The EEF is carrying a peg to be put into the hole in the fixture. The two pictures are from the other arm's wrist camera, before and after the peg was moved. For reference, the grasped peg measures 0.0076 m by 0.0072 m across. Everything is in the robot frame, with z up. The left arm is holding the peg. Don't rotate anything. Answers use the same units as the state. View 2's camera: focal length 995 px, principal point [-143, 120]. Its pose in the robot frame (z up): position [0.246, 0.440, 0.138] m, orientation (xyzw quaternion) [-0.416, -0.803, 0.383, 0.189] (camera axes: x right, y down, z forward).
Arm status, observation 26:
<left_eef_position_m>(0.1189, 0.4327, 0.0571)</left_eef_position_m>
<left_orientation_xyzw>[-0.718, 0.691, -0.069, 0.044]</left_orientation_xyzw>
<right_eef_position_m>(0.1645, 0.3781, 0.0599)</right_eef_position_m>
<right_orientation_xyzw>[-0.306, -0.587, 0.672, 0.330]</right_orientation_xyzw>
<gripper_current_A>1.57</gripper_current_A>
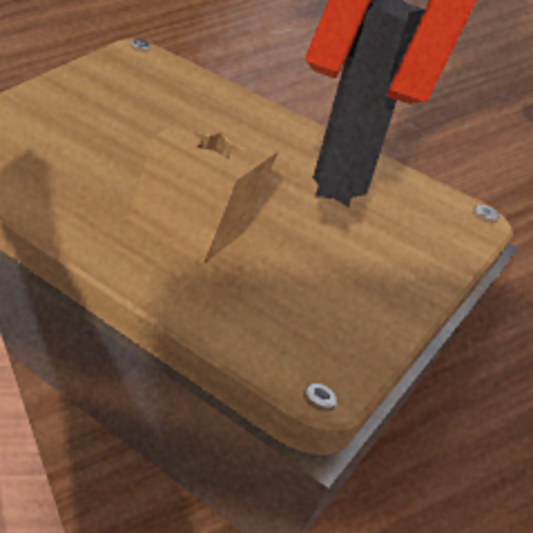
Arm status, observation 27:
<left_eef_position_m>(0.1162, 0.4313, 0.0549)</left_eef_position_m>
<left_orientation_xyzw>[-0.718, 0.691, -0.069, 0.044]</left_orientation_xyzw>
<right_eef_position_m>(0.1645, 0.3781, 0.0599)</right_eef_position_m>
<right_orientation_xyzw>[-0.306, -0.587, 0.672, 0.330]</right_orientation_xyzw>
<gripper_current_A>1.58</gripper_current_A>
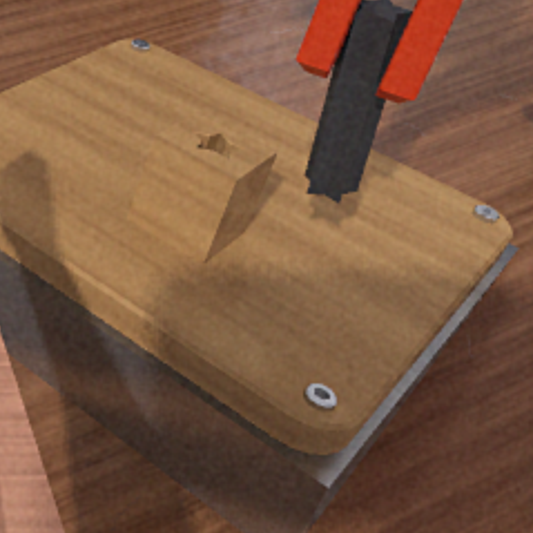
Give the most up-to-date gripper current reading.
1.58 A
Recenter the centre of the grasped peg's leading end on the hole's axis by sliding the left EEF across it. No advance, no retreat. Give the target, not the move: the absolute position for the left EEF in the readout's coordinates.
(0.1133, 0.4137, 0.0550)
